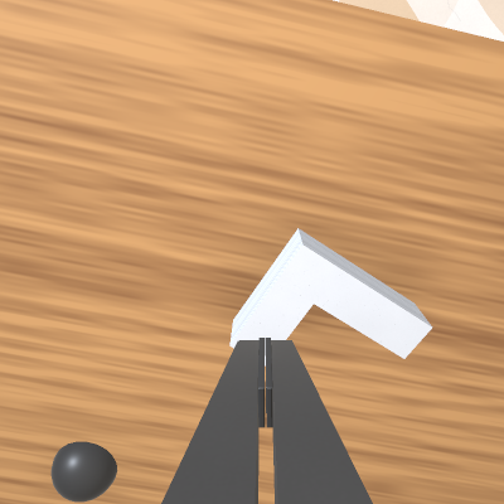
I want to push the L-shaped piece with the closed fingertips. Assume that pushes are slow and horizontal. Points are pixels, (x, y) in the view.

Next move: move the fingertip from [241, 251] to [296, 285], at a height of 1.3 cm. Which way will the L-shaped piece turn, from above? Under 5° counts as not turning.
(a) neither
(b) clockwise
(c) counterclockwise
a

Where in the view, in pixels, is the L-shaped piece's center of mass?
[322, 299]

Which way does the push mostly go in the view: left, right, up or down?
right
